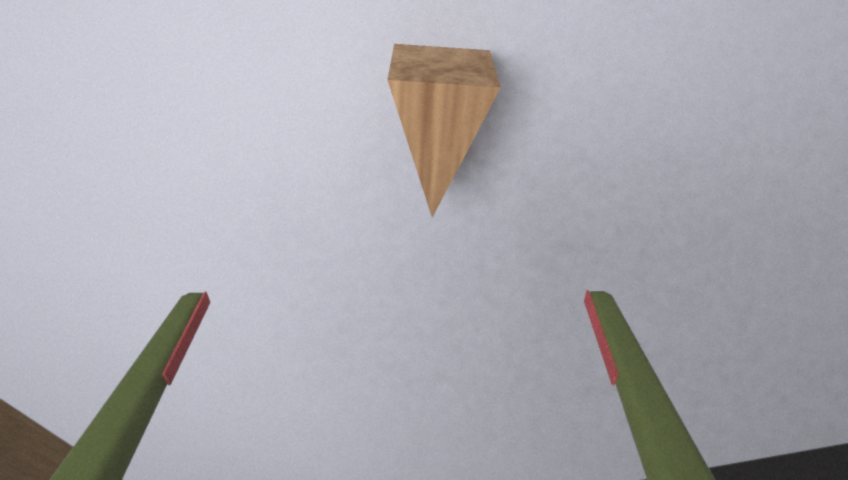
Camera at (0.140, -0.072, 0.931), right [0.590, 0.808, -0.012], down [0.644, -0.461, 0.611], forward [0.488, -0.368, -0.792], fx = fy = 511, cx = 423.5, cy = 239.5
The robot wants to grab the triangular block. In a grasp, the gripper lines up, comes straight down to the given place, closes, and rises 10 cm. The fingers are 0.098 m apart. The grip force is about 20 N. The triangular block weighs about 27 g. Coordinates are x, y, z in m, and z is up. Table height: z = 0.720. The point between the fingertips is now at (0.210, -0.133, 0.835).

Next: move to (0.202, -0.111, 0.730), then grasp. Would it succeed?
Yes

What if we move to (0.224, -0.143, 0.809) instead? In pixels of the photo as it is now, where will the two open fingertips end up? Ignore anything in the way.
(252, 276) and (557, 275)

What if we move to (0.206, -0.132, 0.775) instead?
(260, 168) and (541, 165)

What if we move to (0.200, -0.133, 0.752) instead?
(263, 129) and (521, 127)

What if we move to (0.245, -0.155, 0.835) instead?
(252, 391) and (568, 391)

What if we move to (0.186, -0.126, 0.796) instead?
(206, 145) and (540, 142)

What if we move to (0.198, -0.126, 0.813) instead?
(219, 203) and (572, 201)

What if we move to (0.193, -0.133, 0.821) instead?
(174, 220) and (542, 218)

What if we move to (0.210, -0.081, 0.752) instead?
(386, 70) and (666, 67)
